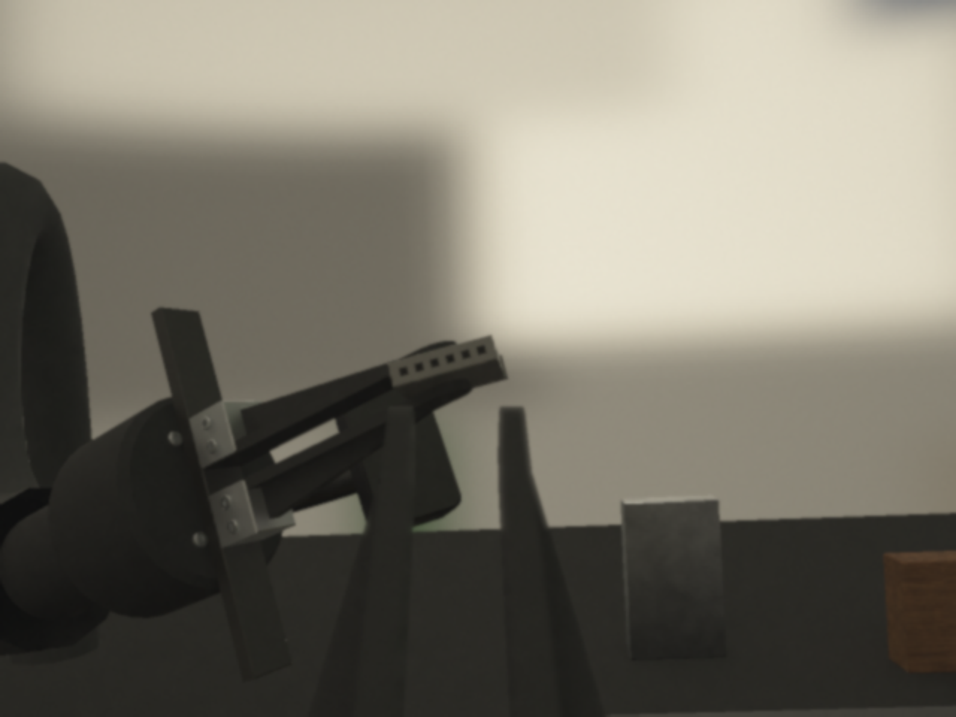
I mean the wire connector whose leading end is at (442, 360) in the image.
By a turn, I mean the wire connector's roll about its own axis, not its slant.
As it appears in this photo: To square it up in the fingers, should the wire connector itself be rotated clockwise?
no
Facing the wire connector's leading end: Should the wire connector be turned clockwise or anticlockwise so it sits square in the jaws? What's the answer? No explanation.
anticlockwise
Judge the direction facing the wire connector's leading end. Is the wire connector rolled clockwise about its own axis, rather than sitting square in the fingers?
yes
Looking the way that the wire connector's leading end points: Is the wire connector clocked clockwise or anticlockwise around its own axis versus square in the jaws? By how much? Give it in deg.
anticlockwise, 4 degrees
